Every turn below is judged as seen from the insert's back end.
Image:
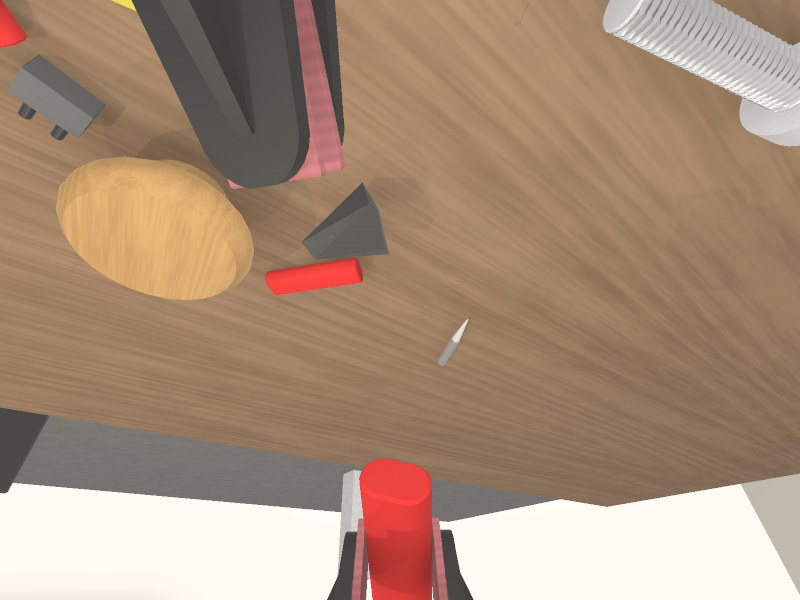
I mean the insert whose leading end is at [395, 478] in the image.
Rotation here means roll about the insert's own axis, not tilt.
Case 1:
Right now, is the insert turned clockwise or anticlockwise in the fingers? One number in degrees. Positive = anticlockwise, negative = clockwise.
19
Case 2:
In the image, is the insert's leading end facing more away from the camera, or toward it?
Toward
